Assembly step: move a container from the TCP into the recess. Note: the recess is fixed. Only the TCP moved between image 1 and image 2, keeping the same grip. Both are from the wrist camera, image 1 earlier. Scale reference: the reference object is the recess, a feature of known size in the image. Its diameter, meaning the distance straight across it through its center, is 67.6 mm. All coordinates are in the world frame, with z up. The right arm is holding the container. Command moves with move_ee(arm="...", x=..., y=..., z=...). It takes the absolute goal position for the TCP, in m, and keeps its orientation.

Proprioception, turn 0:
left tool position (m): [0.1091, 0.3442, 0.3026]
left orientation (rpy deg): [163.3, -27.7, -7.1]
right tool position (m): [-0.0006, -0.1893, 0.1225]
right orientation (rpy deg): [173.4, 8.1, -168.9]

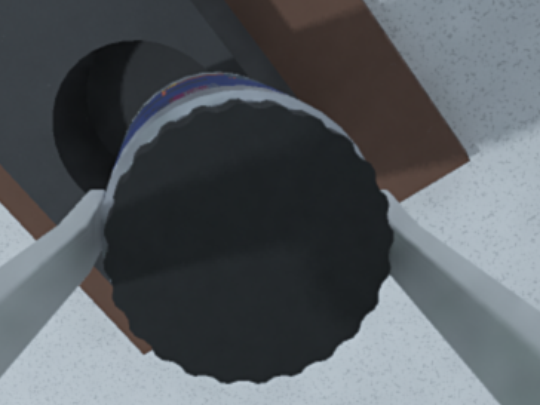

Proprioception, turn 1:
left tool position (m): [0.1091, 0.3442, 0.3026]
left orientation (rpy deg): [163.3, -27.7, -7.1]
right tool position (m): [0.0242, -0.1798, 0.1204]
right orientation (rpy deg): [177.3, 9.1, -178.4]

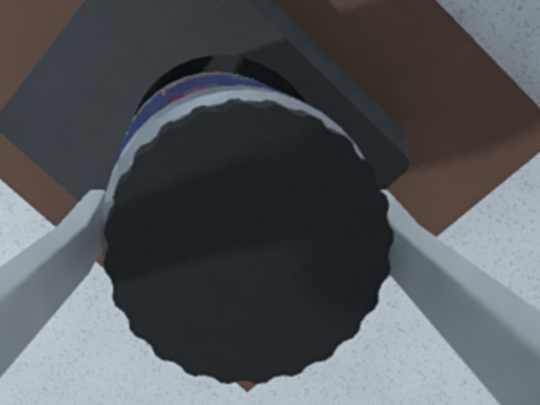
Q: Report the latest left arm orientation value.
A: [163.3, -27.7, -7.1]
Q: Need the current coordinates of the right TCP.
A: [0.0242, -0.1798, 0.1204]
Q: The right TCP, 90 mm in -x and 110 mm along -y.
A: move_ee(arm="right", x=-0.0658, y=-0.2898, z=0.1204)
